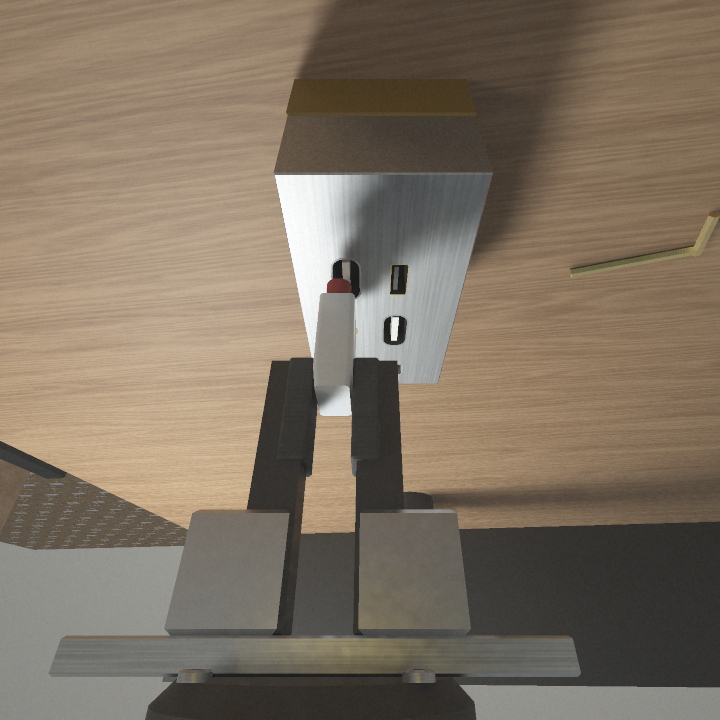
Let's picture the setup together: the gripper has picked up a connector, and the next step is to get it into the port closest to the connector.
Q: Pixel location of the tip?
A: (339, 296)
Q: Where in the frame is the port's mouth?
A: (346, 280)
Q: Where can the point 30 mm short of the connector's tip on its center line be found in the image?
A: (335, 375)
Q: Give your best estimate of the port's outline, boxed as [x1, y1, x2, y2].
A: [332, 259, 359, 299]
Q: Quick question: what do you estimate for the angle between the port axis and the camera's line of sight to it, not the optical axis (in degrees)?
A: 43.6°
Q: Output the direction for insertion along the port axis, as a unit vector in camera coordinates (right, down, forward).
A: [0.00, -0.82, 0.57]
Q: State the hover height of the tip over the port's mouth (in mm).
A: 2.1 mm
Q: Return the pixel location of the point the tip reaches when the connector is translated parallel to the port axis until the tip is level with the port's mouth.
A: (340, 291)
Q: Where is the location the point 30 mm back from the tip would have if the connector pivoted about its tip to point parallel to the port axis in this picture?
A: (335, 375)
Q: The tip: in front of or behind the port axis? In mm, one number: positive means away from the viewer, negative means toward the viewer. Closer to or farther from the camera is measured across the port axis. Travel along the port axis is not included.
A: 5.1
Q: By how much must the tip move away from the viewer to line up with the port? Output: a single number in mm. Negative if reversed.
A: -5.1
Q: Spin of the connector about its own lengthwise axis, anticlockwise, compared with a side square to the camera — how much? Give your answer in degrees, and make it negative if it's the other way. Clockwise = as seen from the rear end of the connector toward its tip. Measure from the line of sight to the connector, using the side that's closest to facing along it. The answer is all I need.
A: 5.8
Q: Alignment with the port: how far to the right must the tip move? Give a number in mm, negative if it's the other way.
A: 1.8
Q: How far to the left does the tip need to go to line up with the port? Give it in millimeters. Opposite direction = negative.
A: -1.8
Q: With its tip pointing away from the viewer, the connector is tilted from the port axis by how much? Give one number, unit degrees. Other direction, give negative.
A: 0.0
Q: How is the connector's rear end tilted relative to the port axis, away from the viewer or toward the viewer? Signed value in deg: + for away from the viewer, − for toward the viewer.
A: 0.0
